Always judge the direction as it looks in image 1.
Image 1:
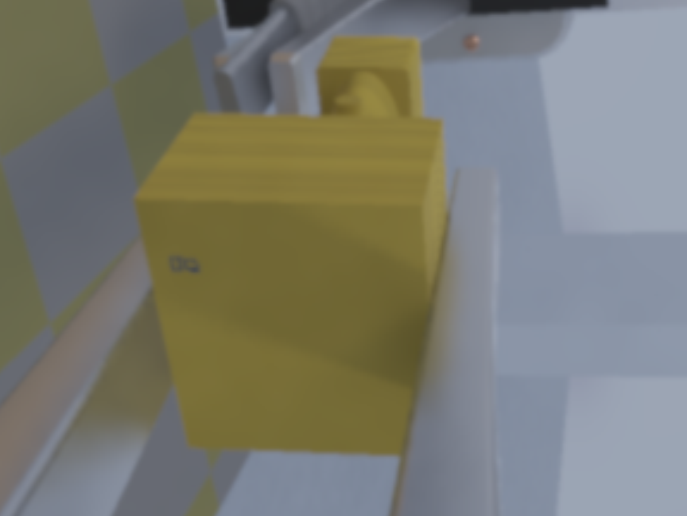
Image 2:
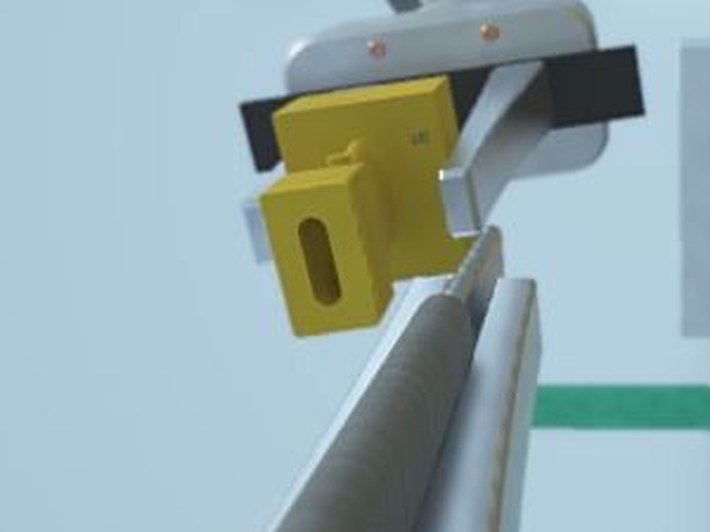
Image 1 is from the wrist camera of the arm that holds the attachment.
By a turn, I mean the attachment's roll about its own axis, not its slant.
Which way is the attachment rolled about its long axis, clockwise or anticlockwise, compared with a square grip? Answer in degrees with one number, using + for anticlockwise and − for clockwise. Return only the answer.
0
